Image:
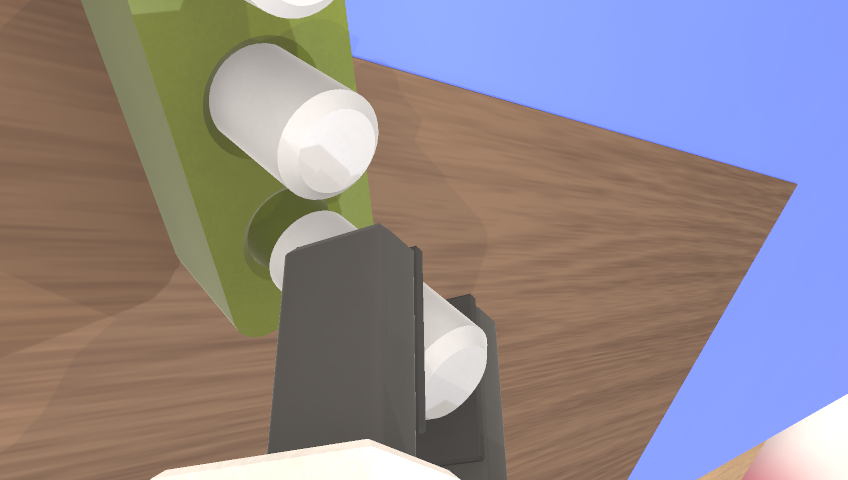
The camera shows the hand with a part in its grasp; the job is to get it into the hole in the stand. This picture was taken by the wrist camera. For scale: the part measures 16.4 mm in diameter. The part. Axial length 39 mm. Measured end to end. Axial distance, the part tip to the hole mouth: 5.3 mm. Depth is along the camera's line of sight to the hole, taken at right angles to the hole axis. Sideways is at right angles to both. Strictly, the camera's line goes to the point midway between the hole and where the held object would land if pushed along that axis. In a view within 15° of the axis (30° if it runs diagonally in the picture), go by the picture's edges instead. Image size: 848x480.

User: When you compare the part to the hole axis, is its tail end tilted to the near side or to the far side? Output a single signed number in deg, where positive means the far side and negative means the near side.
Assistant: 1.2

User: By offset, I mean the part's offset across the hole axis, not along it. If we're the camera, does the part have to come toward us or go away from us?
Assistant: away from us

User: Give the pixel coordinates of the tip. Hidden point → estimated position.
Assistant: [305, 247]

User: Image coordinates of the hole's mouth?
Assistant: [294, 233]

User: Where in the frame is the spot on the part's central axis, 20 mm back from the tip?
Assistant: [373, 309]

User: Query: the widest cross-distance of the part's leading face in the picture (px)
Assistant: 71

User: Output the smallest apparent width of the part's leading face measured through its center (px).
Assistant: 50

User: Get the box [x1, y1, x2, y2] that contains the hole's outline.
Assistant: [252, 191, 333, 273]

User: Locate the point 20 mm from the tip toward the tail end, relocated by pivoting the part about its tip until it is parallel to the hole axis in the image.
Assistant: [372, 308]

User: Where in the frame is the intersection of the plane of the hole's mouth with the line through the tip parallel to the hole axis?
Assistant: [290, 233]
